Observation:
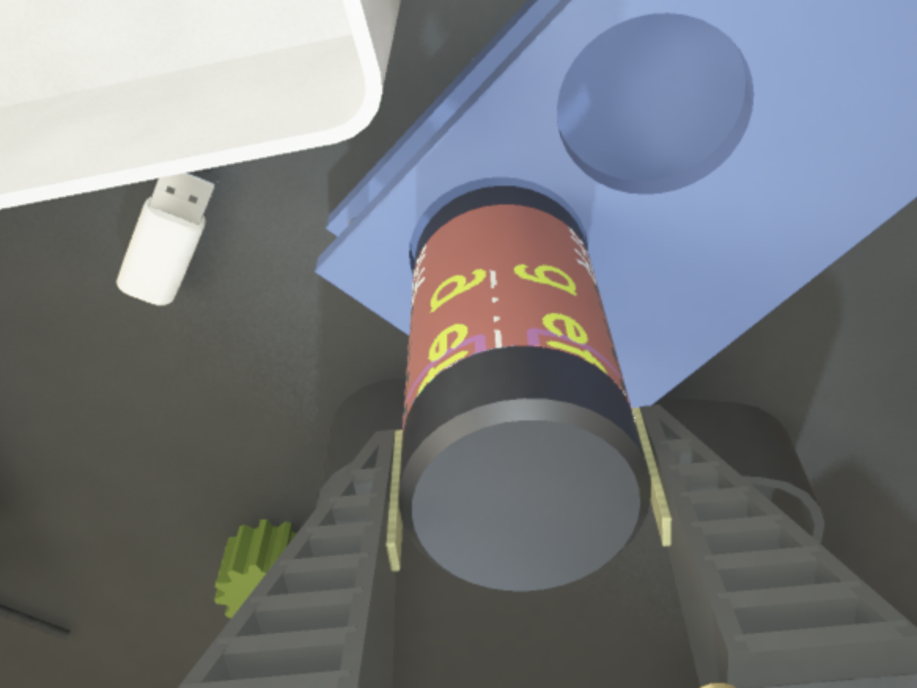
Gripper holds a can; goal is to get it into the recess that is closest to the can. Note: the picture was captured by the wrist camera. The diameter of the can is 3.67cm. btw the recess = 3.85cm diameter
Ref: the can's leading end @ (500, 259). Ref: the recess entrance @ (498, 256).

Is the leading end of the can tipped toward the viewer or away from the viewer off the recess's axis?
Away

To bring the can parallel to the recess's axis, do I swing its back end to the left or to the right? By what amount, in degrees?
1° left

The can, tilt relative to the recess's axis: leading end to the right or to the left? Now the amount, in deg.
1° left

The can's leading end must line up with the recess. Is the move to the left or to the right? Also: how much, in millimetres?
0.4 mm left
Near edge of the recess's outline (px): (494, 177)
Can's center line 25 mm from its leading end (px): (507, 325)
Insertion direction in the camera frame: [-0.01, -0.50, 0.87]
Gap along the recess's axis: 1.1 mm
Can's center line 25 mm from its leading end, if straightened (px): (505, 331)
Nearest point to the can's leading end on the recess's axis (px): (498, 259)
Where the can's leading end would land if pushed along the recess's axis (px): (500, 256)
